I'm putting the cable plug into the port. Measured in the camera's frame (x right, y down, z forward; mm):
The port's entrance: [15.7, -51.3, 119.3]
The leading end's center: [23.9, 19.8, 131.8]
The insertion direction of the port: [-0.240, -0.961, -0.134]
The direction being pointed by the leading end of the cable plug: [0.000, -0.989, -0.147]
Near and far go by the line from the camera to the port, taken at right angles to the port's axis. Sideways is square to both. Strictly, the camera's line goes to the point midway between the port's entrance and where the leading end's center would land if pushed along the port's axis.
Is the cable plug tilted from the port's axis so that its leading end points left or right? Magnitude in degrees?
14° right
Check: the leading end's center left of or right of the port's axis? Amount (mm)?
9.7 mm left
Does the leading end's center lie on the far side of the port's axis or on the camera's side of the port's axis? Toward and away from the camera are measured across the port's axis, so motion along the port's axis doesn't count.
far side
